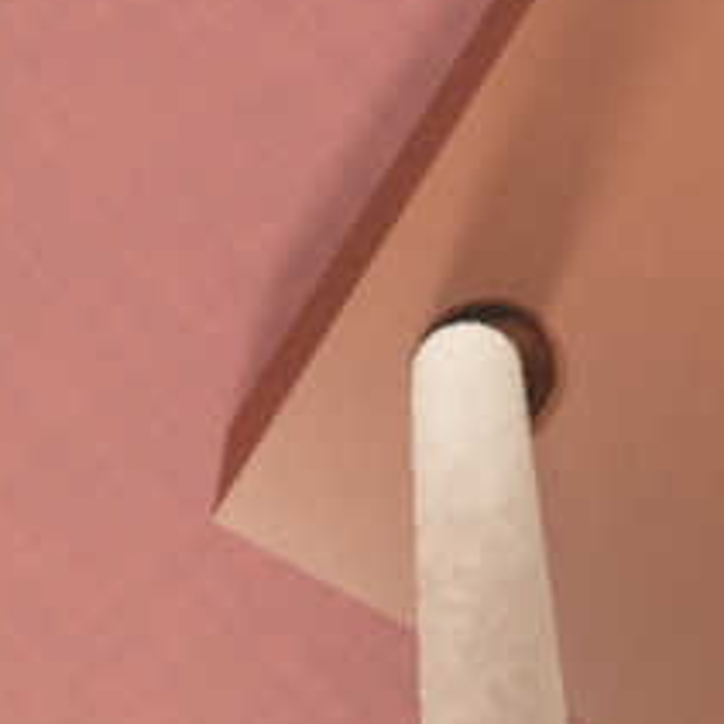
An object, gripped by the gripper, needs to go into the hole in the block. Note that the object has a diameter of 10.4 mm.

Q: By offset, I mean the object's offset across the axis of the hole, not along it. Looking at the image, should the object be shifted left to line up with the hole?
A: No
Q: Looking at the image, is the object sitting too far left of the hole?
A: Yes
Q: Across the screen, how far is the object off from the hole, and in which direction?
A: 2.1 mm to the left
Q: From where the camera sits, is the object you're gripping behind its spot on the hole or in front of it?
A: In front
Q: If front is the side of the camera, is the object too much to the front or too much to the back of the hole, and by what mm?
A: Too much to the front, 1.0 mm.
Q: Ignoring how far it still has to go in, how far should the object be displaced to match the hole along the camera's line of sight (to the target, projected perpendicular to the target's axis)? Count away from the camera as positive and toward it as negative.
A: +1.0 mm
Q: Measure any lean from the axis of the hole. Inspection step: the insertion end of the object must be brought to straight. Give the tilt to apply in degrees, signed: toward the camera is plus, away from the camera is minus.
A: -6°
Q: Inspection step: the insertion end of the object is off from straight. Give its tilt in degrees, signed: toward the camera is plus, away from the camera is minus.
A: 6°
